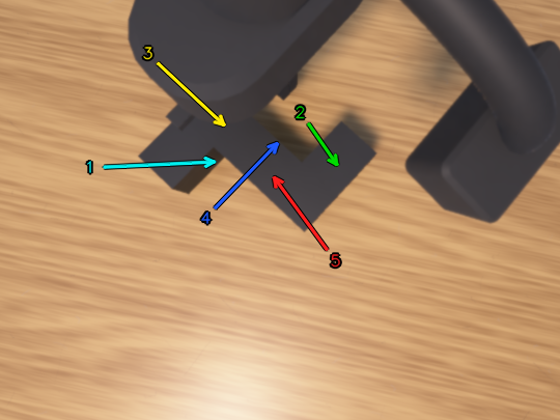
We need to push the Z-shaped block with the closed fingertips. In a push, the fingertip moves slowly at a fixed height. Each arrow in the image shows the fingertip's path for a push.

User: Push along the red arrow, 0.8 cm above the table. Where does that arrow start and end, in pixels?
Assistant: From (326, 249) to (274, 177)

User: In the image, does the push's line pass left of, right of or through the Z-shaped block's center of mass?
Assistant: Through it

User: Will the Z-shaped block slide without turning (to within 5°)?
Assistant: Yes
